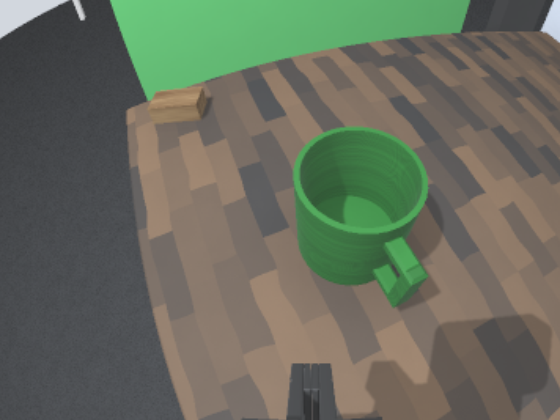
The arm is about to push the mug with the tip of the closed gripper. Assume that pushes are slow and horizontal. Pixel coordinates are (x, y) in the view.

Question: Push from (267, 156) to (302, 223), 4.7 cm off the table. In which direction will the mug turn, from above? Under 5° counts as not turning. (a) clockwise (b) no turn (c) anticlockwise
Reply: c
